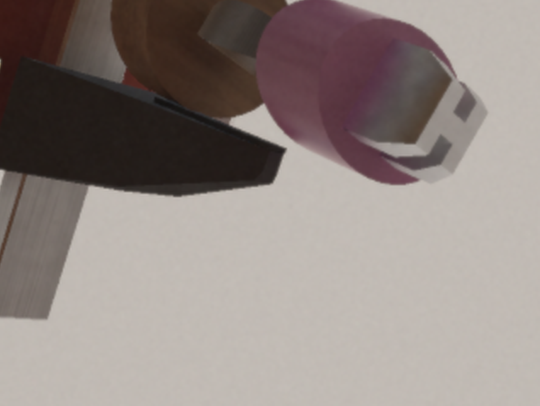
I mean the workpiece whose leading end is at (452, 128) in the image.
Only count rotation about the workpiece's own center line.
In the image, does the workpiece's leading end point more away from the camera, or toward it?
Toward

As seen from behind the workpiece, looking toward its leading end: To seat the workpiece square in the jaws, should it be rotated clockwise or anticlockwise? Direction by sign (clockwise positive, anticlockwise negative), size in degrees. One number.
14

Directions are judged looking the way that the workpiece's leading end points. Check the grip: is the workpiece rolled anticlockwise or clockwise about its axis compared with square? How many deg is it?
Anticlockwise, 14°

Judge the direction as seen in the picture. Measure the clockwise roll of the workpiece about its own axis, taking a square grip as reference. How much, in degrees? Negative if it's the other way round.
14
